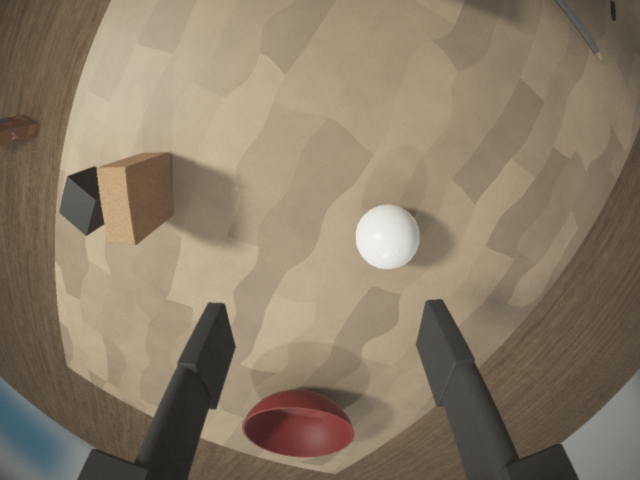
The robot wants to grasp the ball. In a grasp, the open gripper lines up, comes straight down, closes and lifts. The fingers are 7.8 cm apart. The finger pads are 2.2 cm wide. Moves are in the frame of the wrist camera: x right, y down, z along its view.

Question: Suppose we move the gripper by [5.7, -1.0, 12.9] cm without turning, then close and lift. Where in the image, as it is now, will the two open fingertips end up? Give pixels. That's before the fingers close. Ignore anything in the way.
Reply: [344, 270] and [432, 267]

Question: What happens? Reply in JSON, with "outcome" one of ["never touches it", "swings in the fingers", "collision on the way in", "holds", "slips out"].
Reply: {"outcome": "slips out"}

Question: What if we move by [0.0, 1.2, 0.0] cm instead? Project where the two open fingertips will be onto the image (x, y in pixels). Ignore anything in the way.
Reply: [233, 353] and [417, 351]

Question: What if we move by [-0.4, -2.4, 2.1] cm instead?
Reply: [234, 265] and [399, 263]

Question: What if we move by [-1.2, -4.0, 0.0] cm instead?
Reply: [201, 230] and [394, 226]

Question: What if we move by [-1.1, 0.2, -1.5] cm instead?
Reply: [192, 341] and [403, 343]
